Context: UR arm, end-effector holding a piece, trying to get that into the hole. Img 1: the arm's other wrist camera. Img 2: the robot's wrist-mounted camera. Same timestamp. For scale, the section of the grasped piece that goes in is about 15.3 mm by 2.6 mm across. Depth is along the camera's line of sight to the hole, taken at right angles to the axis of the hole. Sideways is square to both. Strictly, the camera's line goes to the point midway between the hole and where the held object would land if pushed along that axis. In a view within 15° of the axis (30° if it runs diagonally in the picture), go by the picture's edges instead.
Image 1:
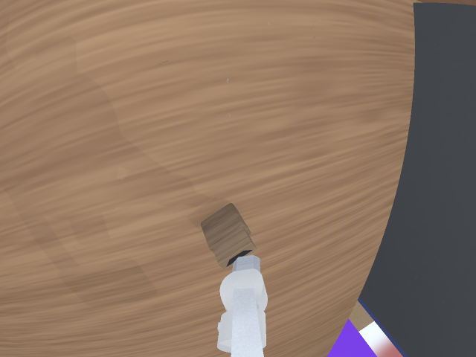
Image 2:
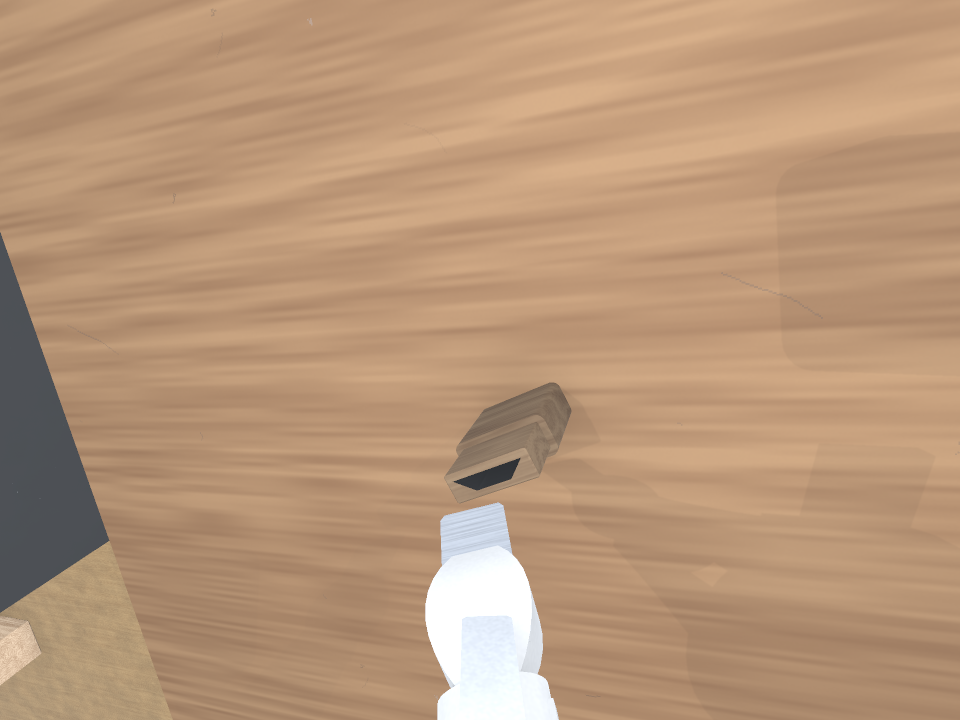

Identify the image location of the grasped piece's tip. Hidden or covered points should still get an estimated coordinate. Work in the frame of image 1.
[245, 257]
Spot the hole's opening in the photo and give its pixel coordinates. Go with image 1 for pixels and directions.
[238, 256]
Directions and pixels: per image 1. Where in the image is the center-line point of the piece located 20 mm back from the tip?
[244, 281]
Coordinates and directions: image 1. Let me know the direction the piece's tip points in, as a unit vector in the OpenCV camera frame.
[0.05, -0.32, 0.95]
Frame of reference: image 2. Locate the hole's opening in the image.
[489, 477]
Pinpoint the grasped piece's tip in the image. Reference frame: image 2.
[472, 512]
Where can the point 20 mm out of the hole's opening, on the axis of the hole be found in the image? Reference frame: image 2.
[463, 524]
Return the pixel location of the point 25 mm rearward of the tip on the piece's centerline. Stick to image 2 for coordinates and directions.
[482, 603]
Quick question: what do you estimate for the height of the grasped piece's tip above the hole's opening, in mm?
7 mm
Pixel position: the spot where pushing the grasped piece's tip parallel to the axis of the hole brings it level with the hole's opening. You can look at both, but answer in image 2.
[481, 496]
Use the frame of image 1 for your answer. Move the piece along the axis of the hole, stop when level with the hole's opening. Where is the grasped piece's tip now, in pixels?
[241, 249]
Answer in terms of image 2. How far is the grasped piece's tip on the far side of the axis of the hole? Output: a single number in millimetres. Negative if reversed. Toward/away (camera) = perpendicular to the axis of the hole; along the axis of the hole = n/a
6
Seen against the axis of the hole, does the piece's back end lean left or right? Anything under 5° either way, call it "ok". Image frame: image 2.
right
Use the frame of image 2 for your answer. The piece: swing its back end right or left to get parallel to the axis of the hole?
left
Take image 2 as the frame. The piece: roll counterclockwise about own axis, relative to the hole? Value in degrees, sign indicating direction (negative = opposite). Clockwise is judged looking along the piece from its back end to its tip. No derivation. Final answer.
-16.5
